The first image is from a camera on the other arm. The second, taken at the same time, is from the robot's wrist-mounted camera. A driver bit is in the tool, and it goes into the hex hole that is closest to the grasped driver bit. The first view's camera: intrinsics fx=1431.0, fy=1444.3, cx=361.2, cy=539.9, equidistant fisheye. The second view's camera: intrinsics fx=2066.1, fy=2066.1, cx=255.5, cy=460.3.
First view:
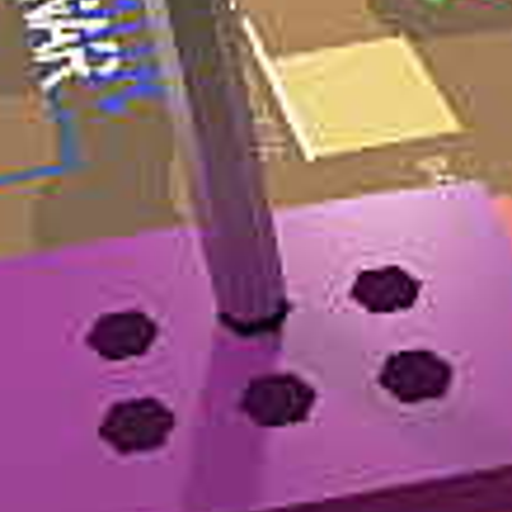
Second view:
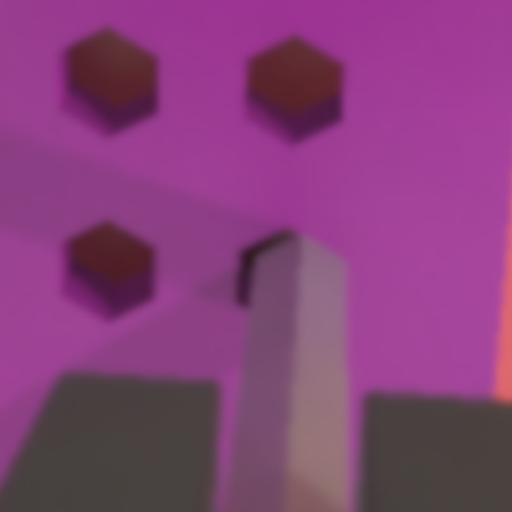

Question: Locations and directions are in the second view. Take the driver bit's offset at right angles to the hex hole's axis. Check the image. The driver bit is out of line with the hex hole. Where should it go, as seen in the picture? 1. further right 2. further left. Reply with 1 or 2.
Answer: 2

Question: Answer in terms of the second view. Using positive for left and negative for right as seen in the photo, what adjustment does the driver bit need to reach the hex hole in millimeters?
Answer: +1 mm

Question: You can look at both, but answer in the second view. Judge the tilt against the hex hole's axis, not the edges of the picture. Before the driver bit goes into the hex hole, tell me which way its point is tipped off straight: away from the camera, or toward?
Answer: Away

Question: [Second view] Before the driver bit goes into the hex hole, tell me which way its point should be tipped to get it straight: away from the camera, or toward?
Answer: Toward

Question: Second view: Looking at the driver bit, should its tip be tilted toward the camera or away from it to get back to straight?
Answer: toward
